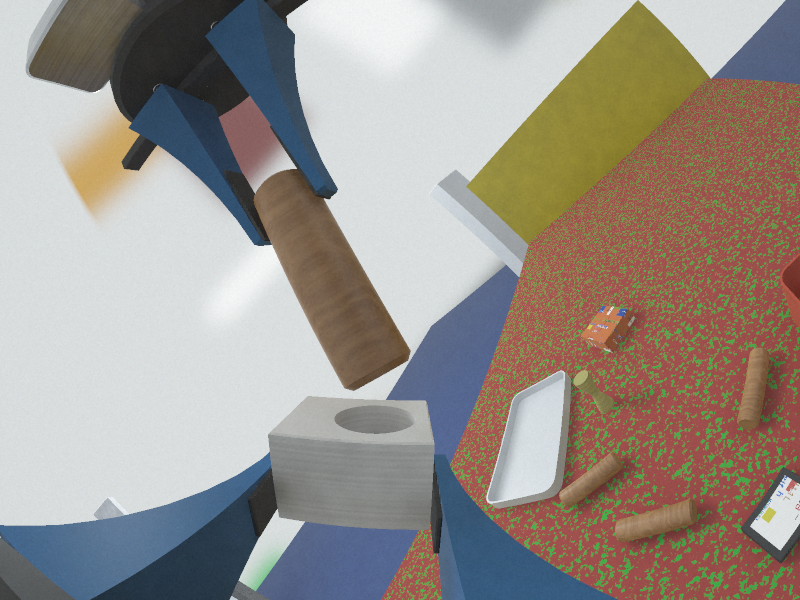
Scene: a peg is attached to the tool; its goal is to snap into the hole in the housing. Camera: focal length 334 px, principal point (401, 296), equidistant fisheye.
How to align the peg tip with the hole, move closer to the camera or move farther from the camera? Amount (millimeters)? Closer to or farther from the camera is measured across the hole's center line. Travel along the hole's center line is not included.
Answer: closer, 5.5 mm
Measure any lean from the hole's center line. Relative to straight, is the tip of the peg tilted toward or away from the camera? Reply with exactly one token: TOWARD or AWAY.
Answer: TOWARD
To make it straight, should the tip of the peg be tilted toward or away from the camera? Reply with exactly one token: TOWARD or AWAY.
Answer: AWAY
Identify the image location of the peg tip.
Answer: (381, 375)
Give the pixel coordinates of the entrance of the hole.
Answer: (375, 418)
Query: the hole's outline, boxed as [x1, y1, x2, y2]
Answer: [334, 405, 415, 433]
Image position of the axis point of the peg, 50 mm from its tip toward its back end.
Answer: (304, 235)
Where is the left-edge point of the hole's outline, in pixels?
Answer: (334, 417)
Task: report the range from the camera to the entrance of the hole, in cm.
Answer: 9.4 cm
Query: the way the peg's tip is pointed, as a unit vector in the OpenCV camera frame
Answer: [0.50, 0.85, -0.18]
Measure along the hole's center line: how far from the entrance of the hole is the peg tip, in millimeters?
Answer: 10.9 mm
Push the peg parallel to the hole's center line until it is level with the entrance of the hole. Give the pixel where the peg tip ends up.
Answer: (381, 411)
